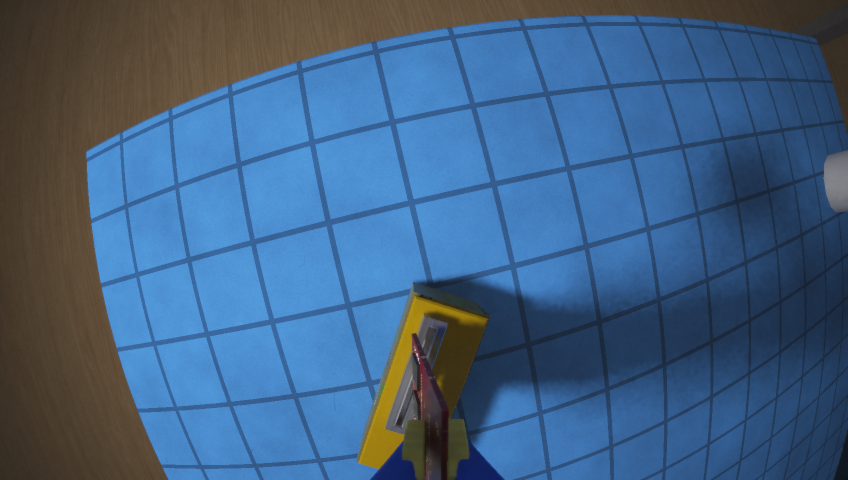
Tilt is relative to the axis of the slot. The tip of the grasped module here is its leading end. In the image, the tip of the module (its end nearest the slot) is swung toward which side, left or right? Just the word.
left
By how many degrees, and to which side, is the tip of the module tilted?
7° to the left
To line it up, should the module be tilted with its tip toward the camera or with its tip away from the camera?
Tilt it 5° with its tip away from the camera.
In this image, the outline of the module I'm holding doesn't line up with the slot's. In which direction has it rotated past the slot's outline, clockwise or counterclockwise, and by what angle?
Counterclockwise, 19°.
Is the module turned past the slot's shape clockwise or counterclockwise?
counterclockwise
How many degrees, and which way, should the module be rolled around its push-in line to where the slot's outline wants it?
19° clockwise.
